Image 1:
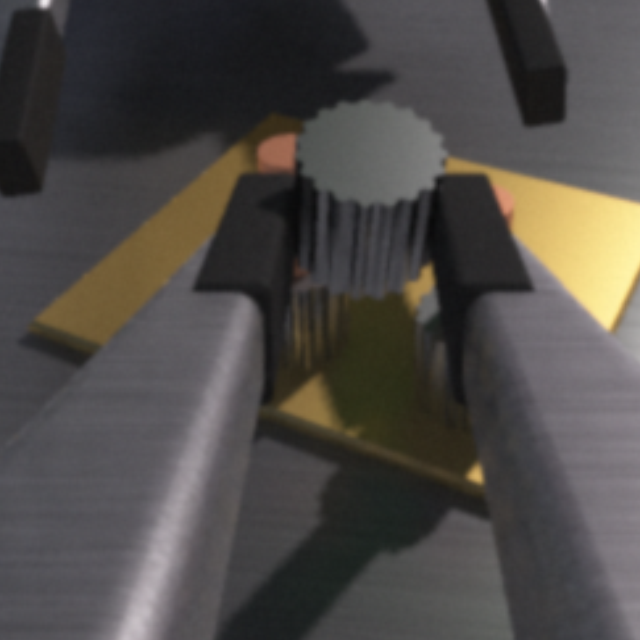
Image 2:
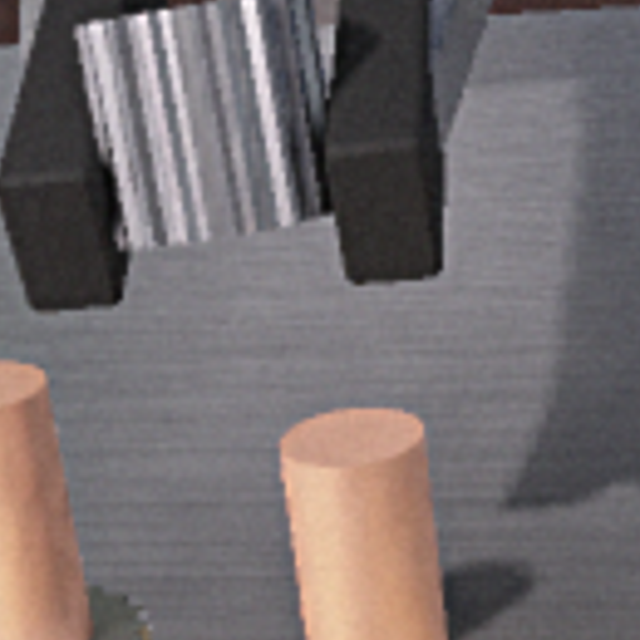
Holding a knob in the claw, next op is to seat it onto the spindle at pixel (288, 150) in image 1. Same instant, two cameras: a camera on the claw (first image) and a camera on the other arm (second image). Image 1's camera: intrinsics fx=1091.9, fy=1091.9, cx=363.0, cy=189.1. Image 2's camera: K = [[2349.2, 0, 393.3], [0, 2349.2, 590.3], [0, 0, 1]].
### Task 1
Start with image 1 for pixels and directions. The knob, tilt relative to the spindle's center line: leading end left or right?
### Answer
left
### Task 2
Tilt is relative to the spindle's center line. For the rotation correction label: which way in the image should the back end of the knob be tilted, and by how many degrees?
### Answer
Left, 3.4°
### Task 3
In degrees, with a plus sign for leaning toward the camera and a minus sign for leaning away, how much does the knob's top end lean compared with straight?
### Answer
+13.0°
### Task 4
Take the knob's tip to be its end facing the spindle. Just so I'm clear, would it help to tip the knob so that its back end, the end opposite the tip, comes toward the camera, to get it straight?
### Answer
No
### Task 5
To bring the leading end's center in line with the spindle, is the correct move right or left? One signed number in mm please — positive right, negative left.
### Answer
-8.8
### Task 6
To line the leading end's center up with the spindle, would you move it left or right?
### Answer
left
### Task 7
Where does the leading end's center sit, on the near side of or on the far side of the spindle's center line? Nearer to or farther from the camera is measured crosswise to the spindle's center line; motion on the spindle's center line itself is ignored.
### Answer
near side
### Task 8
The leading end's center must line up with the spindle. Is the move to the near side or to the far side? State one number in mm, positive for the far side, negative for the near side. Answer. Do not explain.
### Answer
28.6
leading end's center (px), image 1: (362, 244)
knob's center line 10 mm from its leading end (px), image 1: (367, 183)
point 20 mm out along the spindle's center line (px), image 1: (281, 16)
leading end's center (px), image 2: (231, 227)
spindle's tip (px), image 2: (351, 436)
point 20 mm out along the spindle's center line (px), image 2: (308, 104)
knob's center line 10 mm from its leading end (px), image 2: (205, 81)
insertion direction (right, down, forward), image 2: [0.11, 0.89, 0.45]
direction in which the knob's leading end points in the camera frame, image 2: [0.16, 0.96, 0.23]
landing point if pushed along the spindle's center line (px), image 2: (240, 287)
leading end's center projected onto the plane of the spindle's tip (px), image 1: (362, 274)
